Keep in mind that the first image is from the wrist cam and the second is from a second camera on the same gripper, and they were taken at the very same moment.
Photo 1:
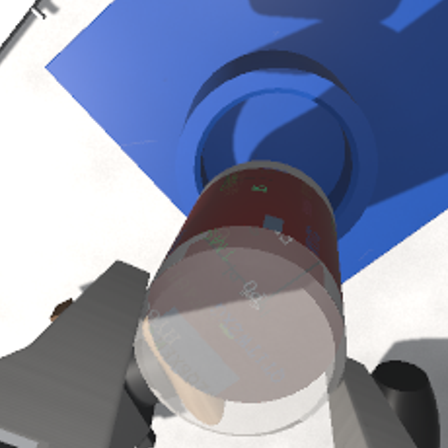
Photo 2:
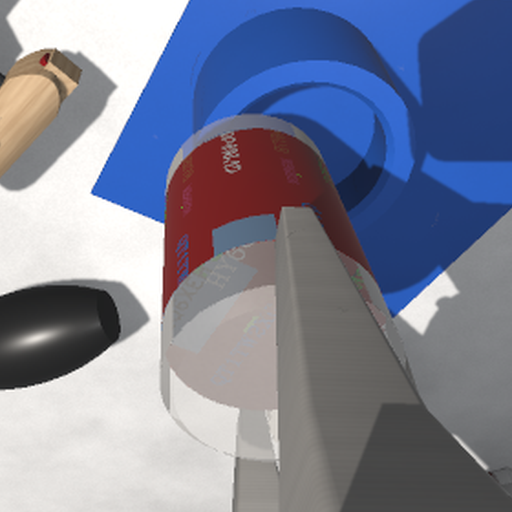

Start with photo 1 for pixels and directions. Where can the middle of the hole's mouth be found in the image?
(276, 171)
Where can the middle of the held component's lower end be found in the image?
(263, 228)
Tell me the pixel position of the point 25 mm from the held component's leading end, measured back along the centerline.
(255, 266)
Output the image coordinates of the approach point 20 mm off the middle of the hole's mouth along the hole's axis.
(280, 198)
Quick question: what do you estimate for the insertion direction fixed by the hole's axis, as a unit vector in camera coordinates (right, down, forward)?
[0.00, -0.41, 0.91]
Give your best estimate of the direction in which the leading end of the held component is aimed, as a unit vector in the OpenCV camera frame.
[0.10, -0.36, 0.93]
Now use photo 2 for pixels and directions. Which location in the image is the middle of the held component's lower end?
(245, 187)
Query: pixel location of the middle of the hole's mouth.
(303, 166)
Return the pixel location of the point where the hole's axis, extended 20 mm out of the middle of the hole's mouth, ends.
(316, 218)
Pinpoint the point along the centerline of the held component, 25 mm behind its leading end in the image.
(257, 247)
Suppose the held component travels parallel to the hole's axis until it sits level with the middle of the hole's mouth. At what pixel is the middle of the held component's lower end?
(244, 173)
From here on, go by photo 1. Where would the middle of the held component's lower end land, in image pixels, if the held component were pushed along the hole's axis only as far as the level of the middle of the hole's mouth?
(262, 220)
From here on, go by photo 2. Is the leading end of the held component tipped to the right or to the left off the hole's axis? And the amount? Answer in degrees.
2 degrees left
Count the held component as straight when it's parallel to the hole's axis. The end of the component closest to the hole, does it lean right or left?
It leans left.
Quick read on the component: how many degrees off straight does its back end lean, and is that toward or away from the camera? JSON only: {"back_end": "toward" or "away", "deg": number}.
{"back_end": "toward", "deg": 6}
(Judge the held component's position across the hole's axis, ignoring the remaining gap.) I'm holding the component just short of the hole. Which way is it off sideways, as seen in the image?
Left.
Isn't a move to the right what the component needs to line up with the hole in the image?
Yes
